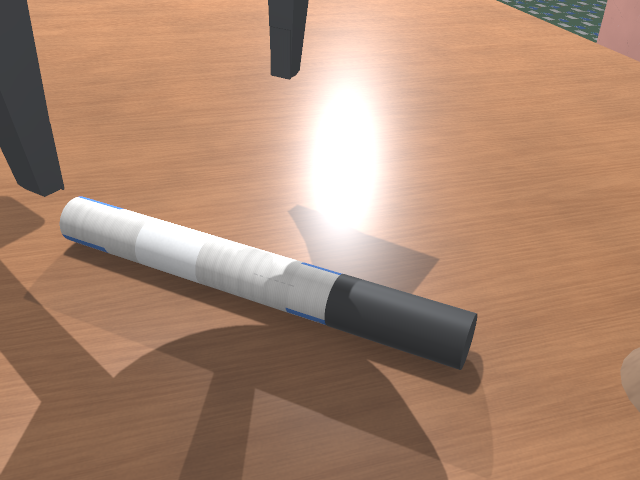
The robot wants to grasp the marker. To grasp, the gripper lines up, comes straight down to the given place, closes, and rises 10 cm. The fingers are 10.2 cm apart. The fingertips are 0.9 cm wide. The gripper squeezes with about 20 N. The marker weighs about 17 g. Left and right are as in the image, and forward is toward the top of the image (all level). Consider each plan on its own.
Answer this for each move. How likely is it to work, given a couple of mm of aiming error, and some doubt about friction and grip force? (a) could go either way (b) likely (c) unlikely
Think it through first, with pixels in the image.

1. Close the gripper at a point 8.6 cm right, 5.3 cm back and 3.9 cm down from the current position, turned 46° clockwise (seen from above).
Open fingertips: (296, 362) and (638, 312)
Their height above the table: 0.9 cm
Way in: clear.
The fingers overlap it by 0.7 cm from their tips.
They only catch its edge, so the first finger pushes it aside.
Answer: c

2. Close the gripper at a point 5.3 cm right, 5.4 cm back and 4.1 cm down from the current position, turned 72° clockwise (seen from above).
Open fingertips: (186, 311) and (553, 374)
Their height above the table: 0.7 cm
Way in: clear.
The fingers overlap it by 0.8 cm from their tips.
They only catch its edge, so the first finger pushes it aside.
Answer: c

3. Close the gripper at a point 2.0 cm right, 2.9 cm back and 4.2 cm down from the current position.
Open fingertips: (126, 390) and (331, 217)
Their height above the table: 0.6 cm
Way in: clear.
The fingers overlap it by 1.0 cm from their tips.
Width at the pads: 1.6 cm
Once gripped, the pads press on it head-on.
Weight: about 17 g
Center of mass: (249, 272), 0.2 cm horizontally from the middle of where it's gripped
The pads can hold that.
Answer: b

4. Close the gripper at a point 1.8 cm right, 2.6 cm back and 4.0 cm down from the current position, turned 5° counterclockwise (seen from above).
Open fingertips: (131, 381) and (314, 205)
Their height above the table: 0.8 cm
Way in: clear.
The fingers overlap it by 0.8 cm from their tips.
Width at the pads: 1.6 cm
Once gripped, the pads press on it head-on.
Weight: about 17 g
Center of mass: (249, 272), 0.2 cm horizontally from the middle of where it's gripped
The pads can hold that.
Answer: b

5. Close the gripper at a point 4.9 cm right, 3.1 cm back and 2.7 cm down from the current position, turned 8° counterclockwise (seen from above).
Open fingertips: (262, 360) and (396, 179)
Their height above the table: 2.1 cm
Way in: clear.
Between the pads: nothing. They close 0.5 cm short of it.
Answer: c
